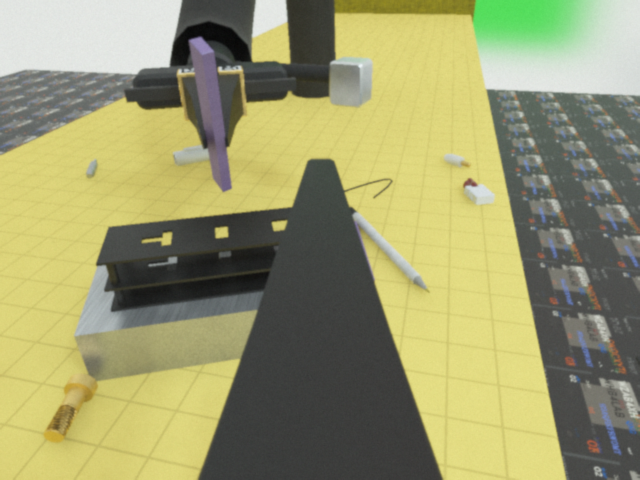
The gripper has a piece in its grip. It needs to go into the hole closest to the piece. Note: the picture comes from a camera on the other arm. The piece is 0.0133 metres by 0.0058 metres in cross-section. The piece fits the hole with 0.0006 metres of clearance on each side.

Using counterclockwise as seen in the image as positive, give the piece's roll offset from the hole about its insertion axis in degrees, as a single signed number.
22.5

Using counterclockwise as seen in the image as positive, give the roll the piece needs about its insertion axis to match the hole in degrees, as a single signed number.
-22.5

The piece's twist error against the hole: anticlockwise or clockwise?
The twist error is anticlockwise.

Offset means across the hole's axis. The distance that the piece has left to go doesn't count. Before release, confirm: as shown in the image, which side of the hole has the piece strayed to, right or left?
Right

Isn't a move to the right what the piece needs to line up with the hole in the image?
No

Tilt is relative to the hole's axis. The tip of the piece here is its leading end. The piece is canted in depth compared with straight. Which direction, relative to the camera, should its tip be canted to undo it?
Toward the camera

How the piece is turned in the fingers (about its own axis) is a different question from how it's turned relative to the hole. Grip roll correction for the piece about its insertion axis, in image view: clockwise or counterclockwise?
clockwise

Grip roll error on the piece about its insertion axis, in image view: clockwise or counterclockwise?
counterclockwise

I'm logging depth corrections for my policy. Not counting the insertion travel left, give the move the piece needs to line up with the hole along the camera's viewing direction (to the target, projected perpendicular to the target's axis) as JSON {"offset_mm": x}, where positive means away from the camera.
{"offset_mm": -11.9}
